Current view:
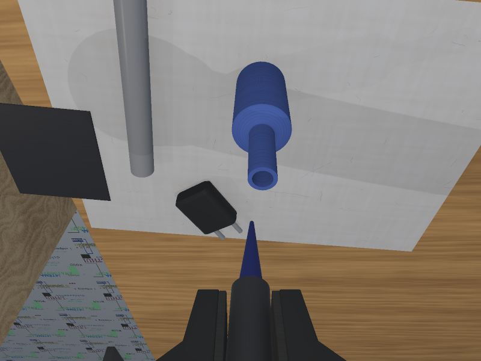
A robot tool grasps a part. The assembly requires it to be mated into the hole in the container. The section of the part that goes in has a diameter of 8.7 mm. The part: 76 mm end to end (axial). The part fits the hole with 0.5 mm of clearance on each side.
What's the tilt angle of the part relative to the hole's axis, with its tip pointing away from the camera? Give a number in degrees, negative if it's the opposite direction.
+9

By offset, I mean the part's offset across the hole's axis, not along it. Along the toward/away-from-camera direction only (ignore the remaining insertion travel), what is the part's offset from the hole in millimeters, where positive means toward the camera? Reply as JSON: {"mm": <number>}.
{"mm": -8.3}

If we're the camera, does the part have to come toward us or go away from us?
toward us
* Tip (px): (251,222)
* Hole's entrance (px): (262,179)
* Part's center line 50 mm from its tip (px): (249,327)
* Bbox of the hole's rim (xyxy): [252, 170, 273, 187]
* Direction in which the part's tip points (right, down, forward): [0.04, -0.52, 0.85]
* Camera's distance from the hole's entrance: 15.2 cm
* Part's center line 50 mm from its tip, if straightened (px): (250,342)
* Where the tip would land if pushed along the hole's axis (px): (252,192)
